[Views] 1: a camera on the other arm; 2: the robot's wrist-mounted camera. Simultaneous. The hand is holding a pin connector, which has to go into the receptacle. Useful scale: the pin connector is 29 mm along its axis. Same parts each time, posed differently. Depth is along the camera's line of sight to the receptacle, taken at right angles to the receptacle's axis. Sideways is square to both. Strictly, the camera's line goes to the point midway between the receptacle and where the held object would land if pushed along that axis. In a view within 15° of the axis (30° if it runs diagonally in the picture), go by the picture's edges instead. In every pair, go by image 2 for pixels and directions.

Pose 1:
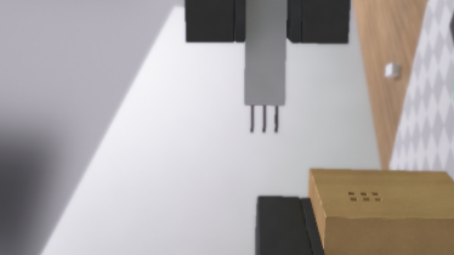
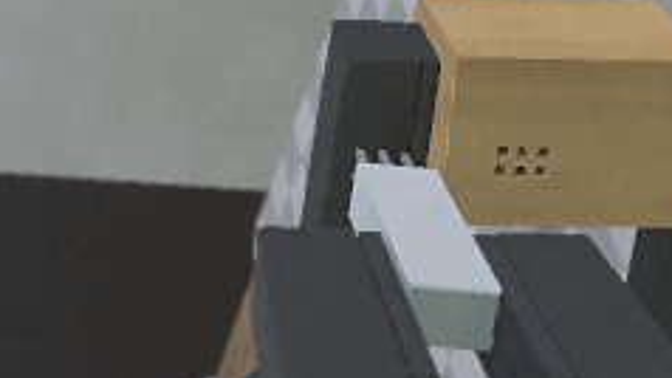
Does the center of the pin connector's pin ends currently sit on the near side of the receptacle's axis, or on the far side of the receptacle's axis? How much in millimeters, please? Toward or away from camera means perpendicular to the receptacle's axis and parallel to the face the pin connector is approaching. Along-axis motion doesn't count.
Near side, 16.0 mm
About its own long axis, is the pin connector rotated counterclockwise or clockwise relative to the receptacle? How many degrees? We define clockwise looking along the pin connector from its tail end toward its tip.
Clockwise, 4°
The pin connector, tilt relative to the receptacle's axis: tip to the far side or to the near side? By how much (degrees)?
Far side, 5°
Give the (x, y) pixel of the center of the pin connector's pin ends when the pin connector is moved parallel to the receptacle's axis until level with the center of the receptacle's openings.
[357, 113]
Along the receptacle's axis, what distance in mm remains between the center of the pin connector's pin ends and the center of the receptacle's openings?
11.2 mm

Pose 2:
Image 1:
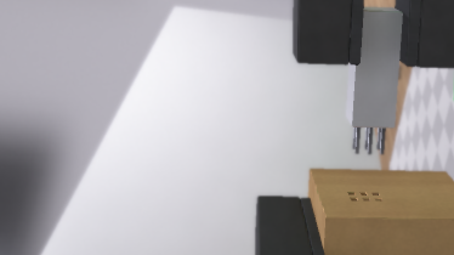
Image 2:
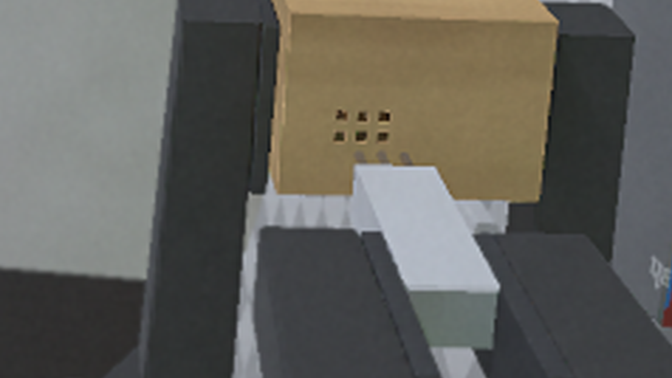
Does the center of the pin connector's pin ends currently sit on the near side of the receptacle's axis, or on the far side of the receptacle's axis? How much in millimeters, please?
0.0 mm
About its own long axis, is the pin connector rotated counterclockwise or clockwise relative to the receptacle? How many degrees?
0°
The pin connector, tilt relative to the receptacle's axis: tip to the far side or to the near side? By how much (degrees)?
0°
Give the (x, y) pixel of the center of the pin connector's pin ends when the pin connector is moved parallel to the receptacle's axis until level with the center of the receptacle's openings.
[362, 127]
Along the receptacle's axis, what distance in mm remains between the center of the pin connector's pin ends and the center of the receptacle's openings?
9.6 mm

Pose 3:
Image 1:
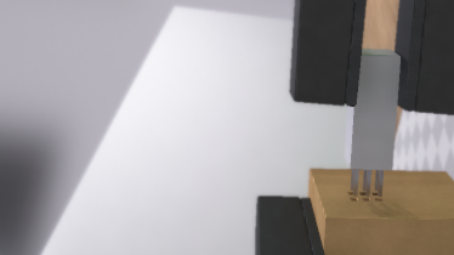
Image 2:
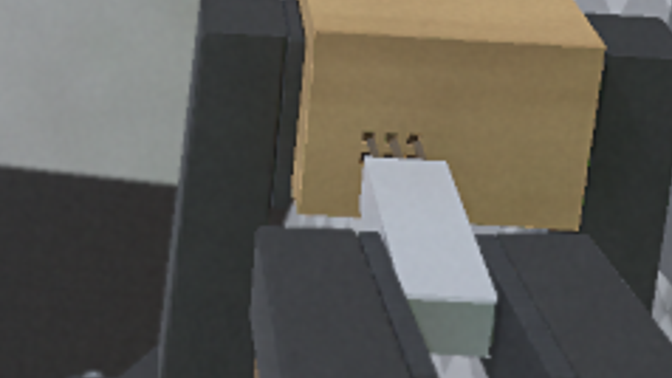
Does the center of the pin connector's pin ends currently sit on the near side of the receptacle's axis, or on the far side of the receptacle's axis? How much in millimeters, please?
Far side, 0.1 mm
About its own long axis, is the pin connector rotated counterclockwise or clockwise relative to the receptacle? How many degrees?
0°
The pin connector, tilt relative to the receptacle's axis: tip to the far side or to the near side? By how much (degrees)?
0°
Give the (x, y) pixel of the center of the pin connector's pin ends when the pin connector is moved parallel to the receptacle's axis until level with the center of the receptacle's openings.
[391, 149]
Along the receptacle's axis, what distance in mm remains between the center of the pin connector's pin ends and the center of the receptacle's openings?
0.8 mm

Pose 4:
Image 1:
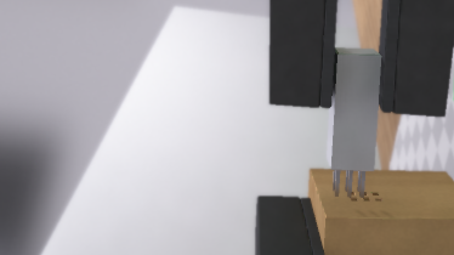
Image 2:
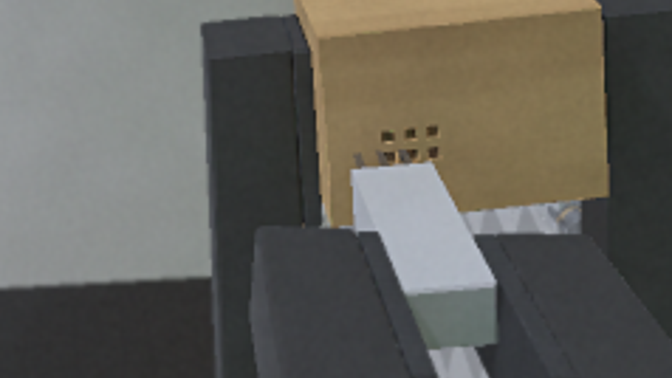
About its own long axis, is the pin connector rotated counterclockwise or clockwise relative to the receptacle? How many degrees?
Clockwise, 1°
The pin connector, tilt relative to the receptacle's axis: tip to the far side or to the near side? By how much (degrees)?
0°
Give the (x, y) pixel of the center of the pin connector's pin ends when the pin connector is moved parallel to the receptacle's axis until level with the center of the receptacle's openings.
[377, 160]
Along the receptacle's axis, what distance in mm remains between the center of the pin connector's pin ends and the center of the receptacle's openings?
1.2 mm

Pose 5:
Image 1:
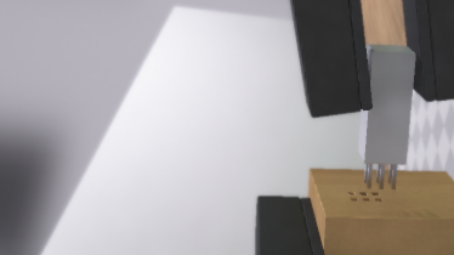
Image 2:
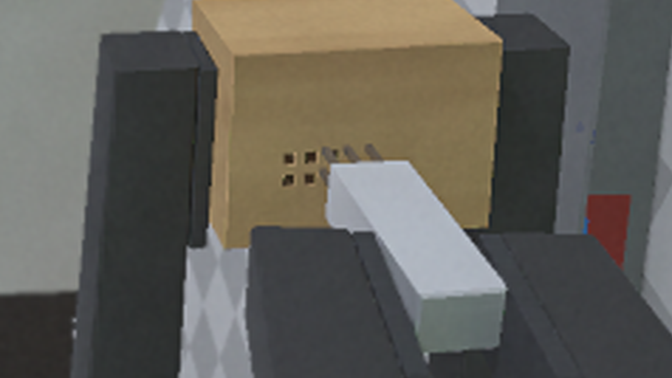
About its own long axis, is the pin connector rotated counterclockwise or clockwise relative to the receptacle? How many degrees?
Clockwise, 1°
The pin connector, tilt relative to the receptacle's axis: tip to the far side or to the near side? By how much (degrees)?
Near side, 2°
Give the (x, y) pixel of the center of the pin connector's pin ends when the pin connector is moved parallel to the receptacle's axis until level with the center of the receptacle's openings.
[340, 152]
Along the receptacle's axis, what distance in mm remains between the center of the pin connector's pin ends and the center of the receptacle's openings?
1.6 mm

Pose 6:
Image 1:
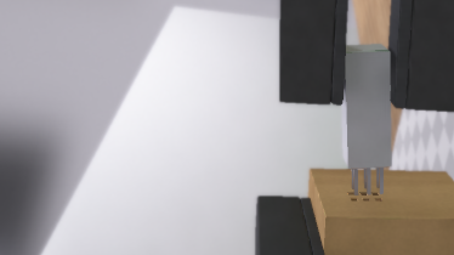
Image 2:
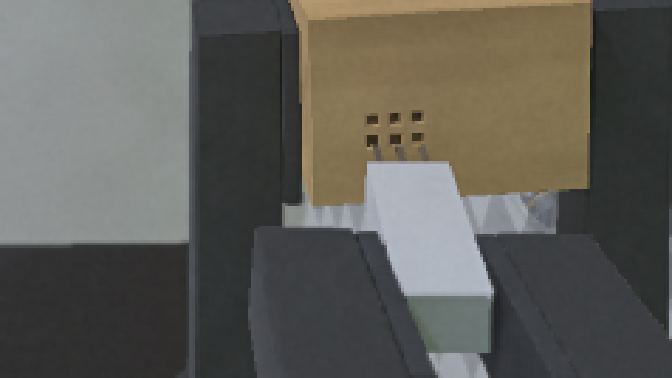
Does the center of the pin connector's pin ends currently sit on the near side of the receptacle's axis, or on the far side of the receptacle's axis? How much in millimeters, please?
Far side, 2.1 mm
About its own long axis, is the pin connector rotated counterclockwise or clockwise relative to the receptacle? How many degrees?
Clockwise, 1°
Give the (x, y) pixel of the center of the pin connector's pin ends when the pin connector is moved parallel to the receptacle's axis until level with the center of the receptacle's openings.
[393, 148]
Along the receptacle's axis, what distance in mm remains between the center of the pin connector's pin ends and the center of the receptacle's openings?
2.3 mm
